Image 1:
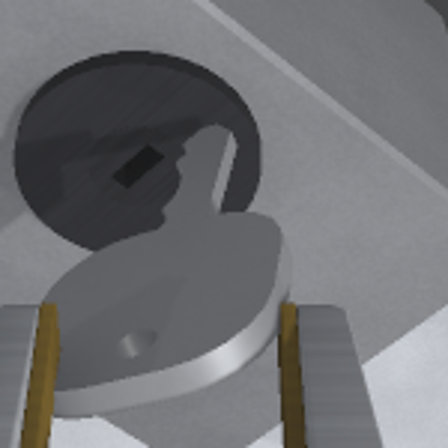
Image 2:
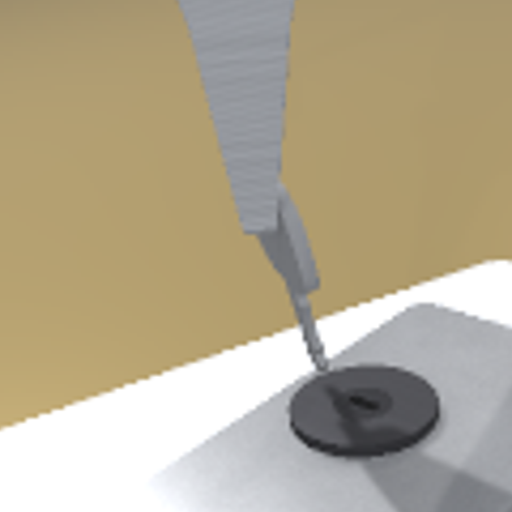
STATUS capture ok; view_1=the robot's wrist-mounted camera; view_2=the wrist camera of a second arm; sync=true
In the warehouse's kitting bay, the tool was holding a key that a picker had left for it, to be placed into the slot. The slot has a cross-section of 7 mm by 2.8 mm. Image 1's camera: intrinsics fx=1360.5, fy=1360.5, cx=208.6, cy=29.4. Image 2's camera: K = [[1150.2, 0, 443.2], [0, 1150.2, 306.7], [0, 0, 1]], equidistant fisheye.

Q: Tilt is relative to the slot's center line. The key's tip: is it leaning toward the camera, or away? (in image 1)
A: away
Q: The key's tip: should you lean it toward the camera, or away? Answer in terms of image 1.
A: toward
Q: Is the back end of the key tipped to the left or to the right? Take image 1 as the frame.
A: left
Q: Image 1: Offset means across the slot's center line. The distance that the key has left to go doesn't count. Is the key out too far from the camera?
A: No
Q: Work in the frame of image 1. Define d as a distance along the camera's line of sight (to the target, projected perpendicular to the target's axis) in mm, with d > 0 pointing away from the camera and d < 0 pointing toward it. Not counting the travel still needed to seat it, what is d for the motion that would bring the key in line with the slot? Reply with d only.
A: 8.0
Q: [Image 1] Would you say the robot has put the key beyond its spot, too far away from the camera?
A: No
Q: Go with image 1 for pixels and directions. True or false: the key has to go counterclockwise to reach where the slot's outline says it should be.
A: True.
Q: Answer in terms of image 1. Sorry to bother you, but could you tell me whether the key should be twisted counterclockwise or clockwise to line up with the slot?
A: Counterclockwise
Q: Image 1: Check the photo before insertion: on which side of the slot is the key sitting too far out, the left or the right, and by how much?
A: The right, 8.9 mm
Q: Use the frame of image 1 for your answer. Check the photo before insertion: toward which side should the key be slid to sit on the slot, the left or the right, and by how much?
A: The left, 8.9 mm
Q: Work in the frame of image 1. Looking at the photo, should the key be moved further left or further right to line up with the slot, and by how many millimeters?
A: Further left, 8.9 mm
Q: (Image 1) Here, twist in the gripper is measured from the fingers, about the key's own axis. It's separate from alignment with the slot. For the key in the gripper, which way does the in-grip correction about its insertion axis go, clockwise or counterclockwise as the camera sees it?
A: clockwise
